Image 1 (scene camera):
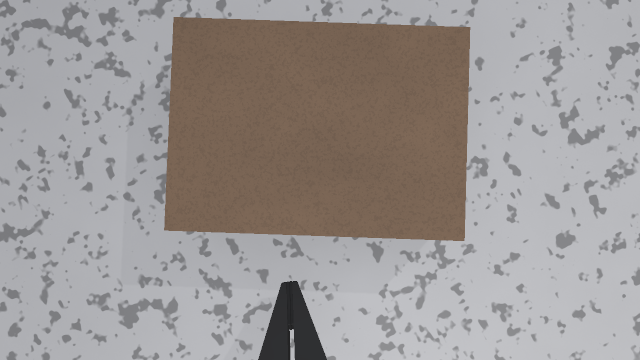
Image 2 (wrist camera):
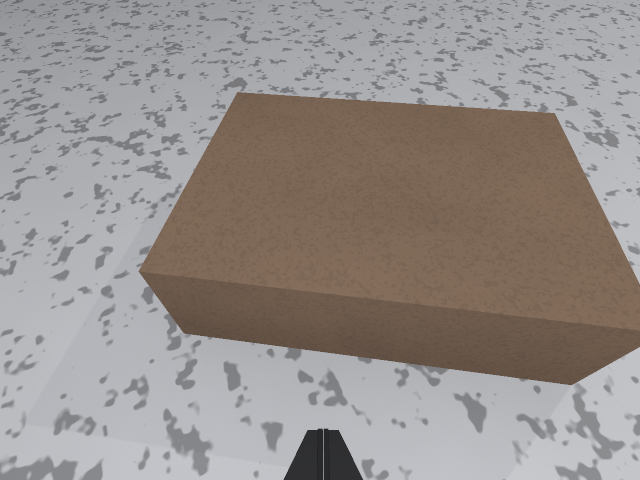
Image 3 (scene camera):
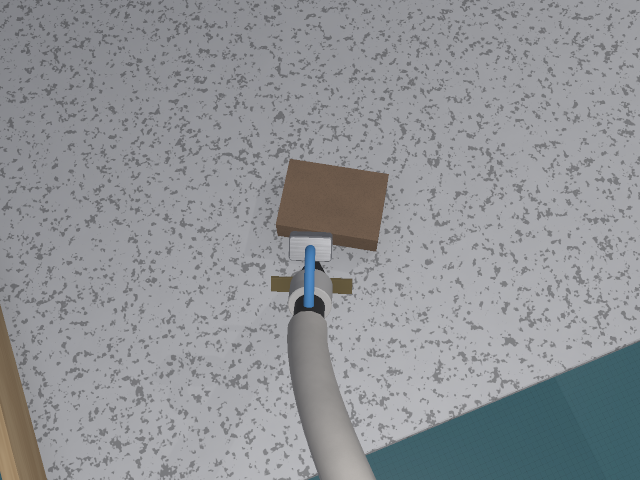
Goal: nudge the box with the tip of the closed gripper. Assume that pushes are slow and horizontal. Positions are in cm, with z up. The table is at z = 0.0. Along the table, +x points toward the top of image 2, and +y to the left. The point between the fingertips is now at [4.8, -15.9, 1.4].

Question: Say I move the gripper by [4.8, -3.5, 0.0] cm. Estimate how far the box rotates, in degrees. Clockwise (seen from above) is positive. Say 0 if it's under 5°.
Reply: -11

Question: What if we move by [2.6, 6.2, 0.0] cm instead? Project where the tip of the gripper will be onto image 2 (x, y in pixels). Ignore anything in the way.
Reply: [149, 356]

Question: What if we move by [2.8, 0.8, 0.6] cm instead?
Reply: [299, 345]

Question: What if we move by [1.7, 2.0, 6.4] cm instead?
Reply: [223, 284]

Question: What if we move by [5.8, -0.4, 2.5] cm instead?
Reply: [332, 241]

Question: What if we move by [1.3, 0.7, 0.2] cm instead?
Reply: [300, 393]
